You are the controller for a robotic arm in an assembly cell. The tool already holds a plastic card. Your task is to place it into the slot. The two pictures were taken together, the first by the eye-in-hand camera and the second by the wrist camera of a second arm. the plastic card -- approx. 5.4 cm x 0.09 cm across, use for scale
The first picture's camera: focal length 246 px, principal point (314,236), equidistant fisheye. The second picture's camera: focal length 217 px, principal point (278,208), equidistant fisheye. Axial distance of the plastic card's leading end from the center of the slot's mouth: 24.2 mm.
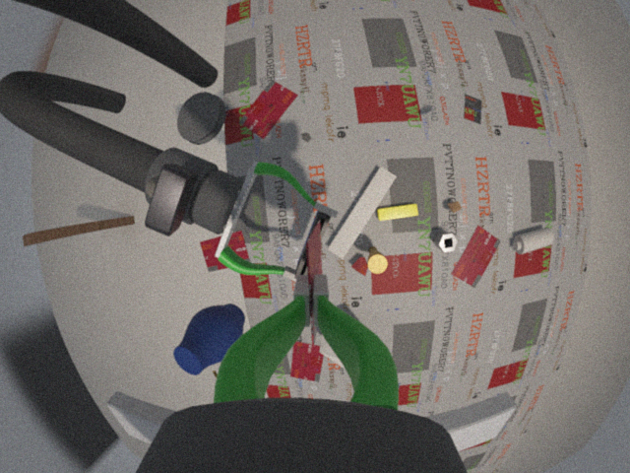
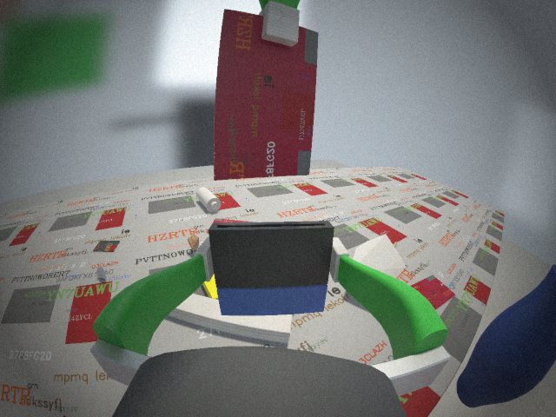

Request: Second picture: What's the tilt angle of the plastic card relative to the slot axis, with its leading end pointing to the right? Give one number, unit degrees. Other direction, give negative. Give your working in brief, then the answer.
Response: Leading end at (265,177)
50 mm back along its center line: (271,80)
If it were straight, that would be at (266,81)
The difference has a component of 5.1 px to the right
At about 2.0 px/mm, that's 5.1 / 2.0 = 2.6 mm
Its tail end leans asin(2.6 / 50) = 3° that way, so its leading end points to the left
So: -3
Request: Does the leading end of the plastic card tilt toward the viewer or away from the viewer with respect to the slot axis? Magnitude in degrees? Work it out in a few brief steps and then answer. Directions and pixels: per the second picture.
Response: Leading end at (265,177)
50 mm back along its center line: (271,80)
If it were straight, that would be at (266,81)
The difference has a component of 2.3 px toward the viewer
At about 0.58 px/mm, that's 2.3 / 0.58 = 4.0 mm
Its tail end leans asin(4.0 / 50) = 5° that way, so its leading end points away from the viewer
So: away, 5°
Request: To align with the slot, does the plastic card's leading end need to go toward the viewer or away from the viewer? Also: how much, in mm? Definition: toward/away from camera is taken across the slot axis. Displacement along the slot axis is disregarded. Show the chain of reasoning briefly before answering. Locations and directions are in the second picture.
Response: Leading end at (265,177), slot at (271,225)
Gap along the axis ≈ 24.2 mm
Pushed straight in, it lands at (266,221)
Its miss has a component of 4.0 px away from the viewer
Scale that way ≈ 0.64 px/mm
Offset = 4.0 / 0.64 = 6.2 mm
So: toward, 6.2 mm
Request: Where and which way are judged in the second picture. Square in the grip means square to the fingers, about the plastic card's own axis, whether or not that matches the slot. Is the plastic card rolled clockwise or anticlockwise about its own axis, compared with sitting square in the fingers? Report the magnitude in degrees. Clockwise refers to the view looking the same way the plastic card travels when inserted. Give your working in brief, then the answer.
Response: Across its leading end, its midline runs from (216,180) to (306,175)
Square in the fingers, that would run from (216,180) to (307,175)
So it's rolled about 1° anticlockwise
So: anticlockwise, 1°
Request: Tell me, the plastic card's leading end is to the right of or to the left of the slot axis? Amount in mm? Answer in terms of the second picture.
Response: left, 2.7 mm
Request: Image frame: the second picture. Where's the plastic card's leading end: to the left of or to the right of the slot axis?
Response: left
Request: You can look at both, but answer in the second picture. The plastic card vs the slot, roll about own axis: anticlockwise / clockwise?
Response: anticlockwise
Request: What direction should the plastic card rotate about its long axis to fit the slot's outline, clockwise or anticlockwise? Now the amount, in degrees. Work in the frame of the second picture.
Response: clockwise, 24°
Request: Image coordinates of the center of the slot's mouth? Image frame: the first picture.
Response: (312,248)
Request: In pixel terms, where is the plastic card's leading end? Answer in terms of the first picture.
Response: (320,254)
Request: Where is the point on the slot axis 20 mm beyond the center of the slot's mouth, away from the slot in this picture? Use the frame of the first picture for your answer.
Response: (312,253)
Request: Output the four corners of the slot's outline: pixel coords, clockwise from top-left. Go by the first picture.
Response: (322,217), (325,219), (302,277), (299,276)
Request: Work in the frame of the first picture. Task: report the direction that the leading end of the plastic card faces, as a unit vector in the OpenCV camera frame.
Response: [0.08, -0.17, 0.98]
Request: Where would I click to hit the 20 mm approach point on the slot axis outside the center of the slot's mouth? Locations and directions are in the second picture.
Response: (271,187)
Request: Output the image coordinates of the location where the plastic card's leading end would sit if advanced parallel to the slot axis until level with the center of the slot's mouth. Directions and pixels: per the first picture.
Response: (319,248)
